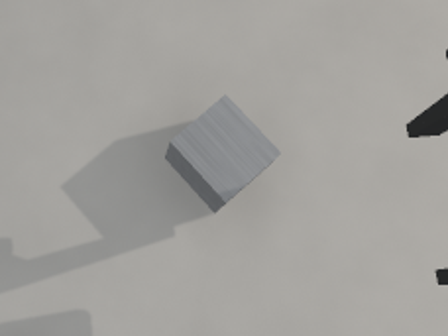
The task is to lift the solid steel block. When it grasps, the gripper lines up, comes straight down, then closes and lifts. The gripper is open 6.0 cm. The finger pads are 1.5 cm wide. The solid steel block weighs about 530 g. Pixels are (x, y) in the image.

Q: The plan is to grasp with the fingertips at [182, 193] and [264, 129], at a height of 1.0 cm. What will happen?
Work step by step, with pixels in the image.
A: Way in: clear.
The fingers overlap it by 3.0 cm from their tips.
Width at the pads: 4.0 cm
Once gripped, the pads press on it head-on.
Weight: about 530 g
Center of mass: [220, 155], 0.3 cm horizontally from the middle of where it's gripped
The pads can hold that.
Answer: It's held firmly, and lifts cleanly.
